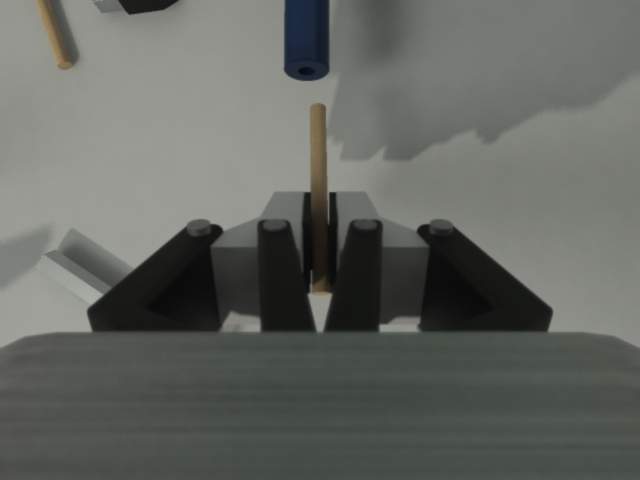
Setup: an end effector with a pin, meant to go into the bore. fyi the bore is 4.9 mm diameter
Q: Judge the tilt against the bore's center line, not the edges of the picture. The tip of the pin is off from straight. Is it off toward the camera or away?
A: away

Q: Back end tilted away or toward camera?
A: toward

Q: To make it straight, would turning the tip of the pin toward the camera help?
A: Yes

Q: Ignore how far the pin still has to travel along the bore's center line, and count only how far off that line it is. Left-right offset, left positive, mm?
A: -3 mm

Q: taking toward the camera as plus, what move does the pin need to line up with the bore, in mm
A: +3 mm

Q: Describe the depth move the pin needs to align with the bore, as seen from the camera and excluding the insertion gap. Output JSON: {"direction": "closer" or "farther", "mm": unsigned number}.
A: {"direction": "closer", "mm": 3}

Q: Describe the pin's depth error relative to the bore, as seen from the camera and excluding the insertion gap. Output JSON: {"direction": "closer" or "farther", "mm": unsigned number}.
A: {"direction": "farther", "mm": 3}
